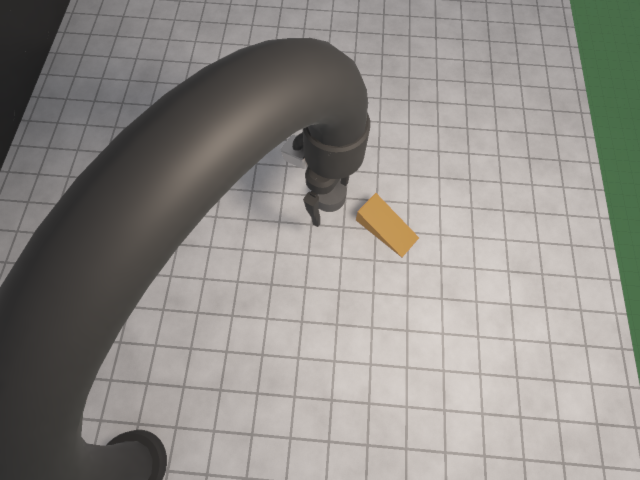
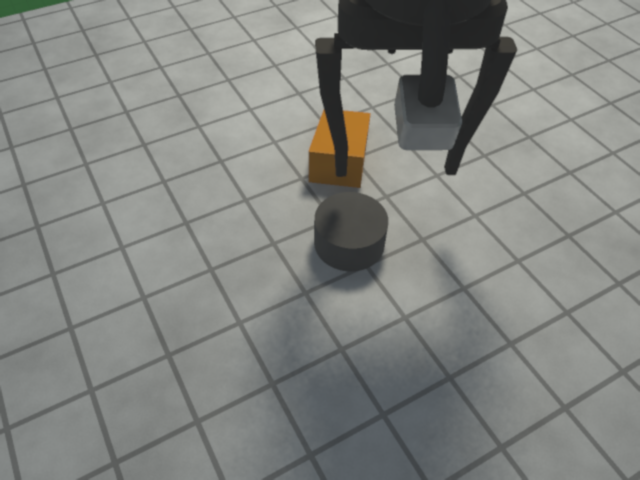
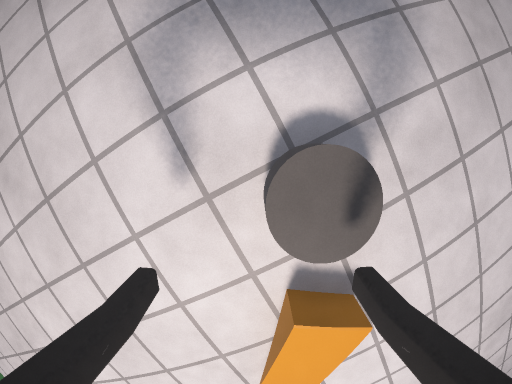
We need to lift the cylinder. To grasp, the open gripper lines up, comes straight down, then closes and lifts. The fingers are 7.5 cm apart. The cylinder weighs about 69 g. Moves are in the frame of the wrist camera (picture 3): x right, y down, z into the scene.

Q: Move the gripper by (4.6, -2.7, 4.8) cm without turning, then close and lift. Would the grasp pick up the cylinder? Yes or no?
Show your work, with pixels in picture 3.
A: Open fingertips: (271, 204) and (397, 203)
Their height above the table: 0.8 cm
Way in: a finger hits the cylinder at (274, 223).
Answer: No

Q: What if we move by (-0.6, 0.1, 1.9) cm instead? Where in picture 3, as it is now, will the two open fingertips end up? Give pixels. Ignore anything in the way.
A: (160, 269) and (326, 270)

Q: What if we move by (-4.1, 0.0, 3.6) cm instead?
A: (113, 253) and (247, 259)
